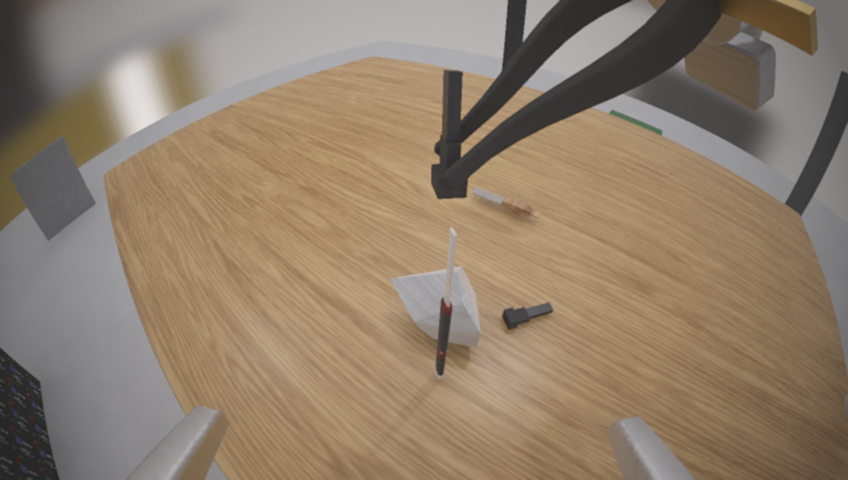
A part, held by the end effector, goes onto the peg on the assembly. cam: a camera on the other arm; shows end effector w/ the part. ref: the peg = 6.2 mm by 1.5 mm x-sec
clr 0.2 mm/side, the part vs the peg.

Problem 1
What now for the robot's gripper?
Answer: Swing the part's upper end 10.8° to the near side, pivoting on its bottom. Roll it 11.2° counterclockwise, as seen from its upper end. Move the part 3.7 mm right and 1.5 mm to the far side. Then slide it straight on.
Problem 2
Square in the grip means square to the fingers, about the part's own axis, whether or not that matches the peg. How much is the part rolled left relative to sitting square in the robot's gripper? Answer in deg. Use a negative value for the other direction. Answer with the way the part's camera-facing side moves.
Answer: 0.3
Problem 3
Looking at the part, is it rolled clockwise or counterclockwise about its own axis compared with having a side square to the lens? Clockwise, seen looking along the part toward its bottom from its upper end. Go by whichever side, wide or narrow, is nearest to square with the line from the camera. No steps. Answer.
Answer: counterclockwise
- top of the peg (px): (453, 231)
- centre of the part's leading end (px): (448, 190)
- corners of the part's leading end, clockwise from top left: (430, 183), (457, 182), (467, 198), (437, 199)
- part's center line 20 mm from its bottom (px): (450, 144)
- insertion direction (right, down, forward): [0.00, 0.73, 0.69]
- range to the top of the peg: 15.6 cm
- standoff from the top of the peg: 24.0 mm
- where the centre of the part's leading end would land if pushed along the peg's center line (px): (445, 233)
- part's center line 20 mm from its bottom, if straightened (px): (450, 147)
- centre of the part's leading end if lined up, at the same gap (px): (457, 189)
